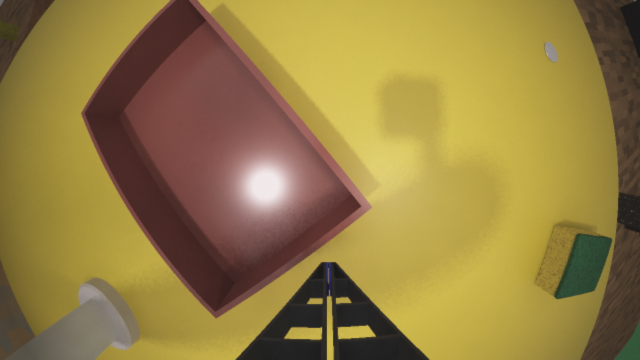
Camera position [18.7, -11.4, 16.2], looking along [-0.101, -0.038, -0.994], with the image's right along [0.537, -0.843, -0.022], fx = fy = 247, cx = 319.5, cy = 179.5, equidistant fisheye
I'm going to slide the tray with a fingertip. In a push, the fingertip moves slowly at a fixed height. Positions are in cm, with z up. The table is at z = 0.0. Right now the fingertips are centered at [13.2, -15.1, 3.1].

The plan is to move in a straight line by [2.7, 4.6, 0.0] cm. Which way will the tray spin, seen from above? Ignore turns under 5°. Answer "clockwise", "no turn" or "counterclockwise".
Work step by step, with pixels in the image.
The push goes from [328, 269] to [284, 189].
In the image, it goes mostly up.
The center of mass is at [203, 147]. Projected to the push's height, it's at [190, 147].
The push's line passes right of the center of mass.
Pushing up, right of the center of mass, turns it counterclockwise.
Answer: counterclockwise

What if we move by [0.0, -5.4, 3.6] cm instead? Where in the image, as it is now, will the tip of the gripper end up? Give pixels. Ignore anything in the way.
[415, 342]

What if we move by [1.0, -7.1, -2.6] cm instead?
[414, 284]

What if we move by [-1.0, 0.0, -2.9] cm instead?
[320, 261]

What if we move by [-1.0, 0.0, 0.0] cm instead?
[319, 281]
